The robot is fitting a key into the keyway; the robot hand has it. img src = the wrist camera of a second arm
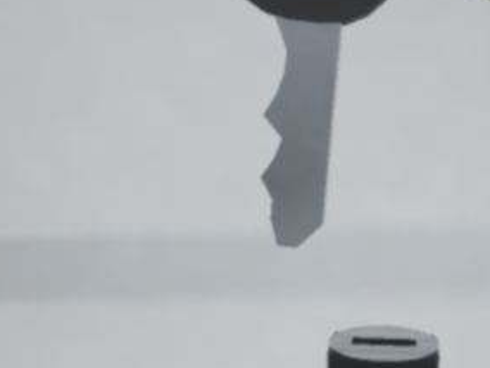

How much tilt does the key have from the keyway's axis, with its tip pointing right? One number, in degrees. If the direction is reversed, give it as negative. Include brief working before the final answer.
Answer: Tip at (288, 244)
20 mm back along its center line: (302, 58)
If it were straight, that would be at (284, 57)
The difference has a component of 17.6 px right
At about 9.41 px/mm, that's 17.6 / 9.41 = 1.9 mm
Its tail end leans asin(1.9 / 20) = 5° that way, so its tip points left
=> -5

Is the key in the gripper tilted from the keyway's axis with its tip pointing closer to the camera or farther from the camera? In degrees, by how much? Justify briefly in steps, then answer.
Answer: If it were straight, the key would be seen about 79° from end-on
It's seen about 78° from end-on
Its tail end leans 79 - 78 = 1° closer to the camera, so its tip points farther from the camera
=> Farther, 1°

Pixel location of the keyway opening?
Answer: (384, 342)

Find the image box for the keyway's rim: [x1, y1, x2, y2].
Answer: [351, 337, 416, 347]

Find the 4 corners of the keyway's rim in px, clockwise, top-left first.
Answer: (352, 337), (416, 339), (416, 347), (351, 344)

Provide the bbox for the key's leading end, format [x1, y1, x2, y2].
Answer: [276, 241, 300, 248]

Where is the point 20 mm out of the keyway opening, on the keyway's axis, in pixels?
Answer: (389, 174)

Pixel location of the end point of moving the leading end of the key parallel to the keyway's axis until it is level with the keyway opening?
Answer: (290, 339)
